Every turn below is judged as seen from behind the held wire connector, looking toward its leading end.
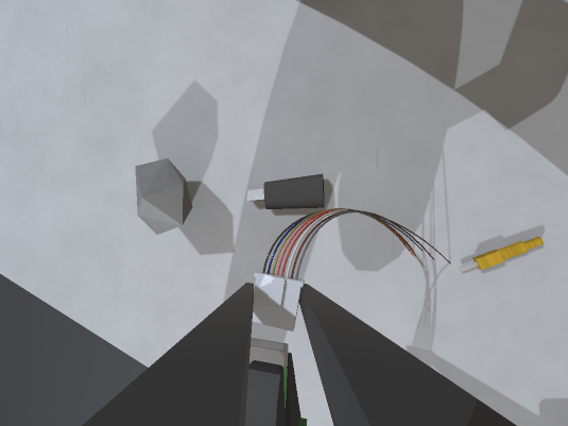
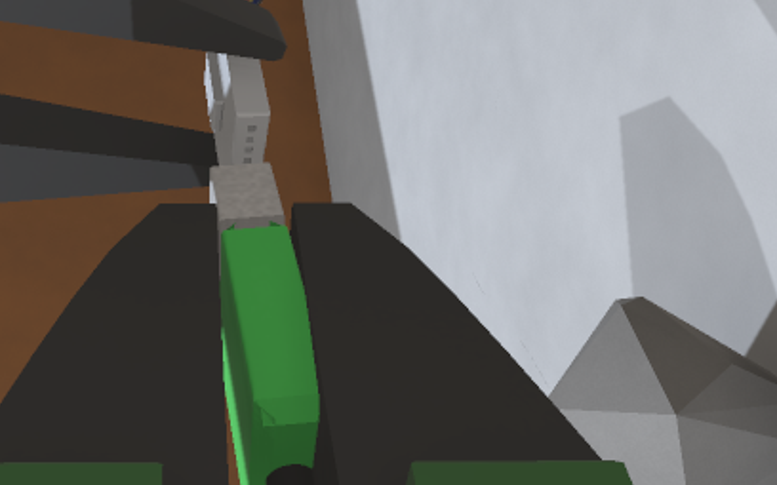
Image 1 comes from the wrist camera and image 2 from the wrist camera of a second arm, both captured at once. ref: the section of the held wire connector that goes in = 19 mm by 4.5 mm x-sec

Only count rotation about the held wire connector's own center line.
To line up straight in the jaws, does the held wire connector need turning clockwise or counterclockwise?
counterclockwise

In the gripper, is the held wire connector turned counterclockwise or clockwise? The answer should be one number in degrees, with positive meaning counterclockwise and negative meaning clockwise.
-14

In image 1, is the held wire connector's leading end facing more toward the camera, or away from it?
away

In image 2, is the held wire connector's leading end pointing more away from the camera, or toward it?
toward
